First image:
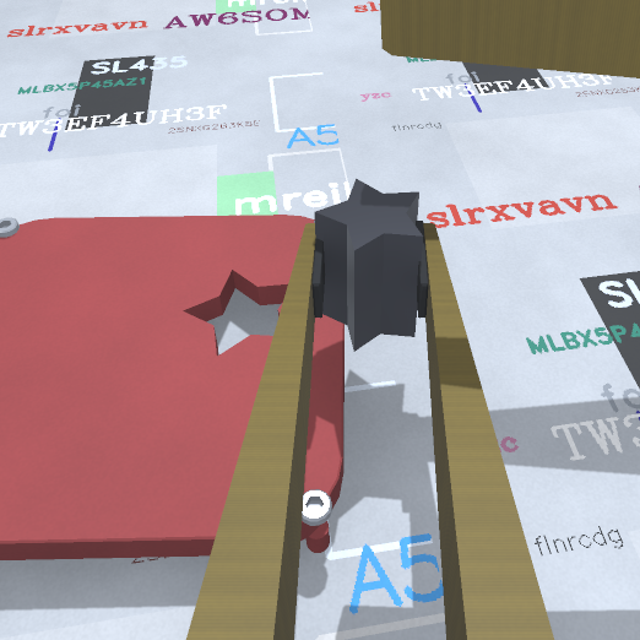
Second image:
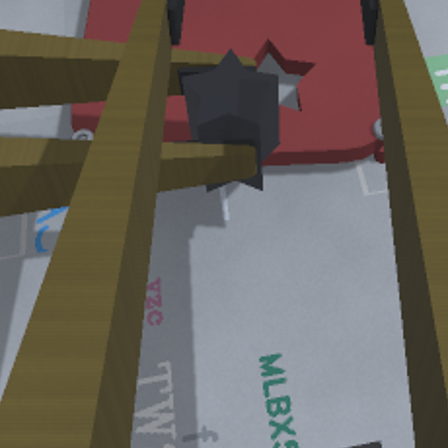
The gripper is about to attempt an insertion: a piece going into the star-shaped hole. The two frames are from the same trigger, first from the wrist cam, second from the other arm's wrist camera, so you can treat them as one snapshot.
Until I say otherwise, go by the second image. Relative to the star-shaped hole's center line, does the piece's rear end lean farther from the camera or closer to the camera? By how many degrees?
0.9° closer
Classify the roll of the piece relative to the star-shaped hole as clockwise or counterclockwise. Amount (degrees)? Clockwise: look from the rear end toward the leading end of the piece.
1.2° clockwise
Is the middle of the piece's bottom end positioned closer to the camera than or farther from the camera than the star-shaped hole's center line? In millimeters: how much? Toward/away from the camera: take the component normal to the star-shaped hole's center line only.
32 mm closer
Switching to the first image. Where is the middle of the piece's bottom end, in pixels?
(371, 312)
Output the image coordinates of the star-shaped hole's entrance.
(244, 309)
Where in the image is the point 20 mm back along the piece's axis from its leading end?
(372, 252)
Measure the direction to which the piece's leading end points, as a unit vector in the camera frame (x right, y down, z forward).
[-0.02, 0.77, 0.64]
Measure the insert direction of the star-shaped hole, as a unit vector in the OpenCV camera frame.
[0.00, 0.77, 0.64]
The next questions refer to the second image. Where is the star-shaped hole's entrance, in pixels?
(269, 77)
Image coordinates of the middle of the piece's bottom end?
(236, 157)
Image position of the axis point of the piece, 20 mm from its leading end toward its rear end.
(231, 115)
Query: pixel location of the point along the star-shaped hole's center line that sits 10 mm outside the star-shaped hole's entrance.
(268, 57)
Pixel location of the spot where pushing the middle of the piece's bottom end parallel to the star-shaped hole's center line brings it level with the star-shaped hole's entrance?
(237, 174)
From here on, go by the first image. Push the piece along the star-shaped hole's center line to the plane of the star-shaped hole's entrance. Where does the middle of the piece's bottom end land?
(371, 337)
